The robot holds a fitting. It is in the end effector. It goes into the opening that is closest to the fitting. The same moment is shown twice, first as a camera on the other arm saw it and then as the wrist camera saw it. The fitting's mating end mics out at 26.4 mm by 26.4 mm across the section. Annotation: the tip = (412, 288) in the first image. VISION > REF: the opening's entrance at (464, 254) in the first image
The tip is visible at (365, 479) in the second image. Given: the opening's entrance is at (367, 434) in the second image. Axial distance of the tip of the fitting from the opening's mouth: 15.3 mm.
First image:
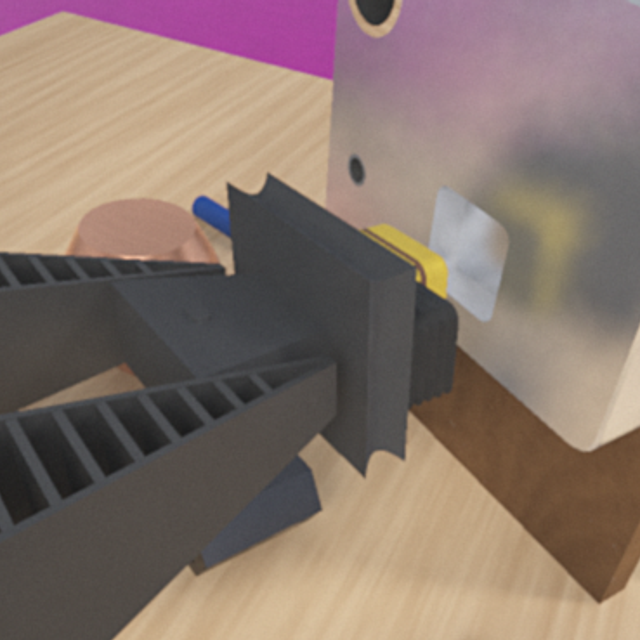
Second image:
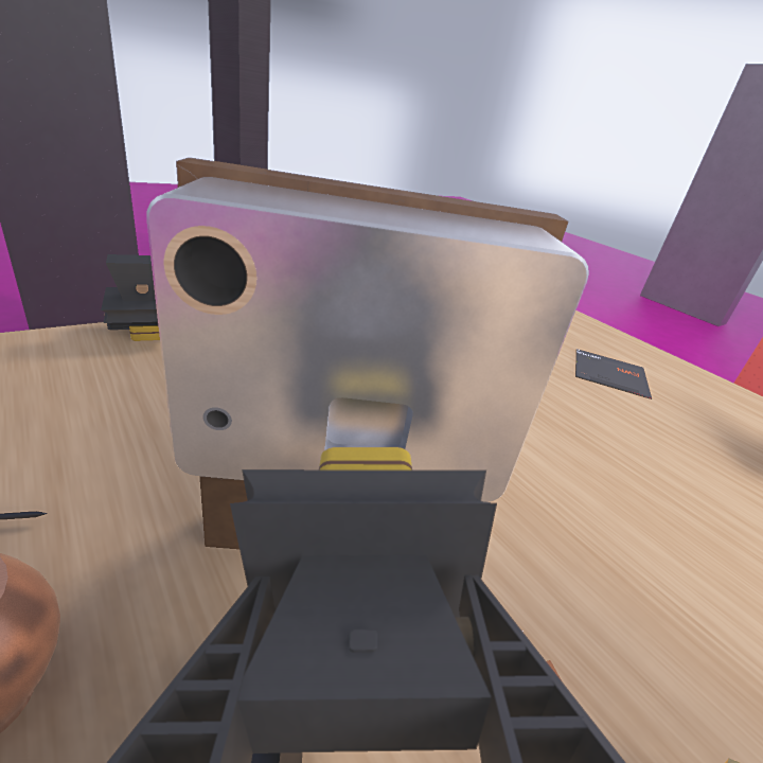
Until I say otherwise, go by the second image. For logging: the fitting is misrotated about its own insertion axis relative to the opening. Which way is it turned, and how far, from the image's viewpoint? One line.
counterclockwise 7 degrees
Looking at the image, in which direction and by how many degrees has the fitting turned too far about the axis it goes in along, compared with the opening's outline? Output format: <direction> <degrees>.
counterclockwise 7
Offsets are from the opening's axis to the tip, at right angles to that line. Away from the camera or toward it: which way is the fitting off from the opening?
away
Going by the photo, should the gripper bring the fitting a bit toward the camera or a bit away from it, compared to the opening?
A bit toward the camera, 5.3 mm.
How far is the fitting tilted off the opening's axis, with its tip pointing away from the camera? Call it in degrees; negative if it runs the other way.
0
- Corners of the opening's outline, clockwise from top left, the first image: (439, 180), (511, 232), (488, 327), (424, 273)
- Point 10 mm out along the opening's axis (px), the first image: (432, 264)
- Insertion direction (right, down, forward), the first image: [0.82, -0.33, 0.47]
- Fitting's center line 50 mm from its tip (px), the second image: (363, 644)
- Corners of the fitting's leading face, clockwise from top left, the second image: (322, 447), (408, 447), (405, 508), (326, 508)
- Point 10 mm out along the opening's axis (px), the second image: (367, 454)
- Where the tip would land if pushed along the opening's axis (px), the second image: (366, 447)
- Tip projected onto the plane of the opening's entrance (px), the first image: (461, 273)
